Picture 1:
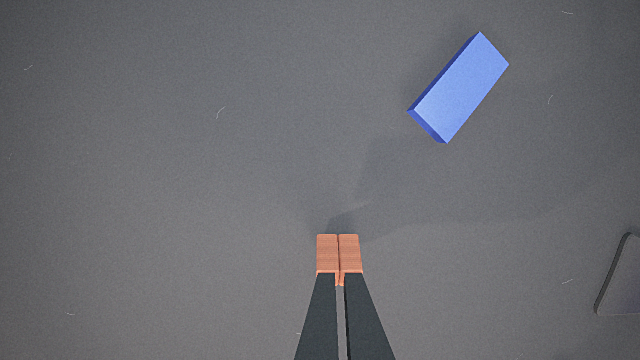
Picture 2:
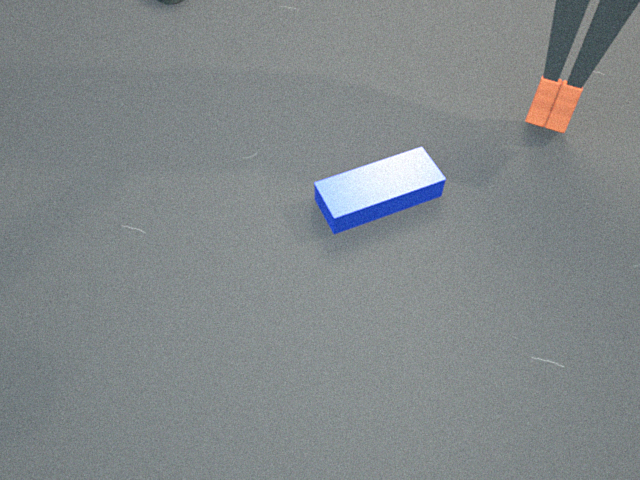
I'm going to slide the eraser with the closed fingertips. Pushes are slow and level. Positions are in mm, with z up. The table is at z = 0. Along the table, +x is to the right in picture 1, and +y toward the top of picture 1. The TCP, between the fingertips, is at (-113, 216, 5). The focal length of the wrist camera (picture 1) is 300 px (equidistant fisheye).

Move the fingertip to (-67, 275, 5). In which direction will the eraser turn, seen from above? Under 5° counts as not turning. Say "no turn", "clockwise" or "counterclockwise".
no turn
